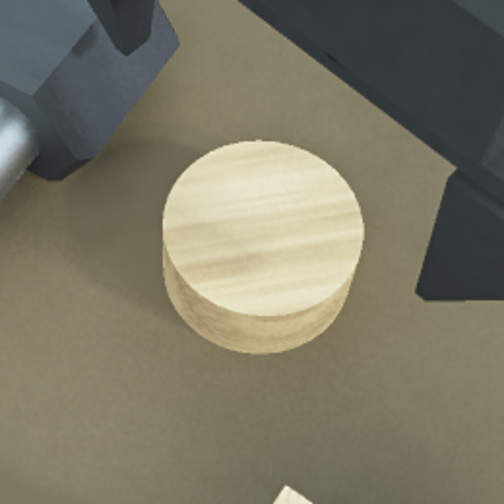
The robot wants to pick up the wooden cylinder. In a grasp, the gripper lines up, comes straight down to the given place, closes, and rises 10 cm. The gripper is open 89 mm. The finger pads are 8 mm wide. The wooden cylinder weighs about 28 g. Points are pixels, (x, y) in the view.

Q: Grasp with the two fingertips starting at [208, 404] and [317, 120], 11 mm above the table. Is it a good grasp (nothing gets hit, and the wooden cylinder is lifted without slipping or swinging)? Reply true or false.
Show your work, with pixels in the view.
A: Way in: clear.
The fingers overlap it by 12 mm from their tips.
Width at the pads: 49 mm
Once gripped, the pads press on it head-on.
Weight: about 28 g
Center of mass: [260, 246], 2 mm horizontally from the middle of where it's gripped
The pads can hold that.
Answer: true
